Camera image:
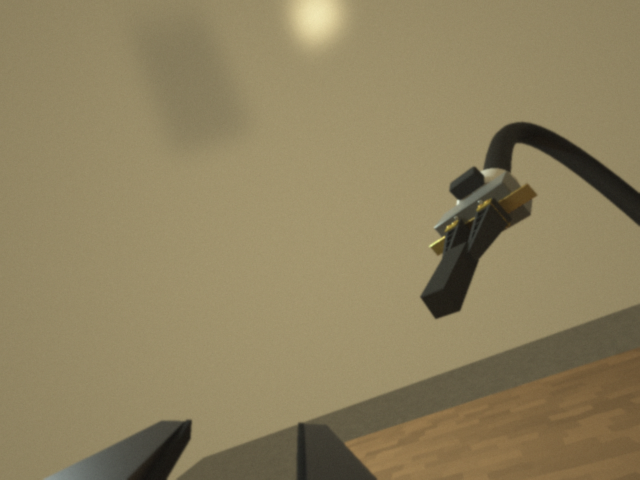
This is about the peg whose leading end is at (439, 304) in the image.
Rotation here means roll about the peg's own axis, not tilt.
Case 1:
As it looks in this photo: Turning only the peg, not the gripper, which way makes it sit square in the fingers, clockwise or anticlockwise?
anticlockwise
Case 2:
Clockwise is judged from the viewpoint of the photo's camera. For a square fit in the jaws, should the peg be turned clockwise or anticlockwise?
anticlockwise
